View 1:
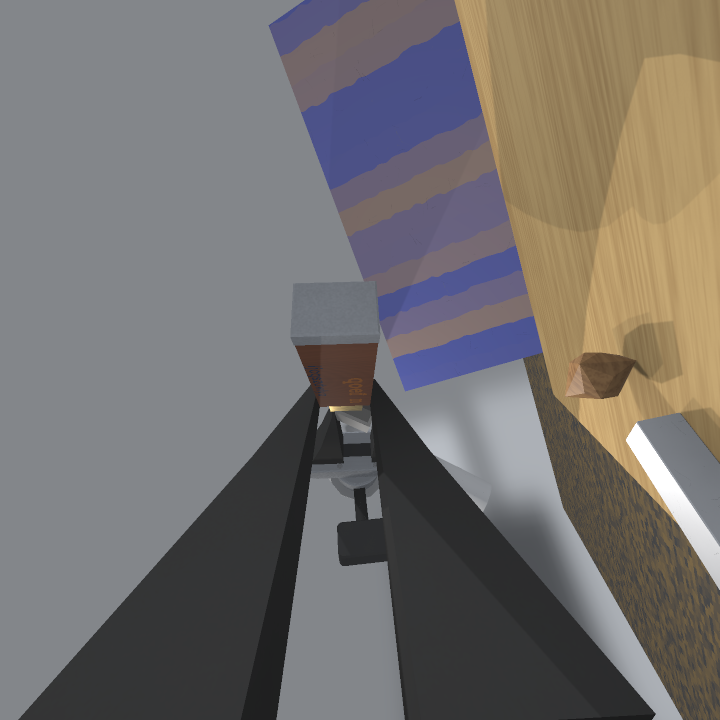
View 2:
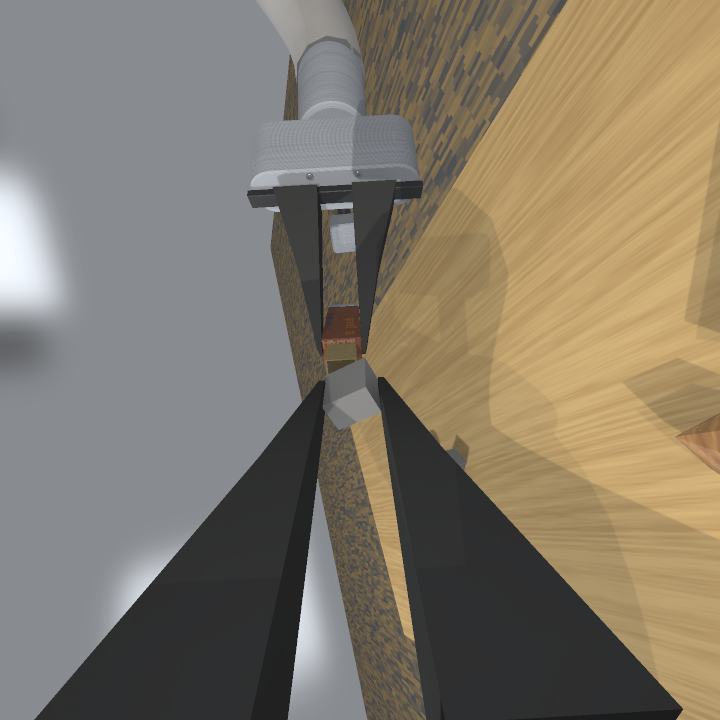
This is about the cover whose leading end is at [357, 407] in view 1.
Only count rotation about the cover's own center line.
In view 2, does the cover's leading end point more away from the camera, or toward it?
Away
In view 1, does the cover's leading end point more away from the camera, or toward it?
Toward
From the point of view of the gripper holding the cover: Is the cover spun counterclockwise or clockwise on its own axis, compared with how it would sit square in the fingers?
Counterclockwise
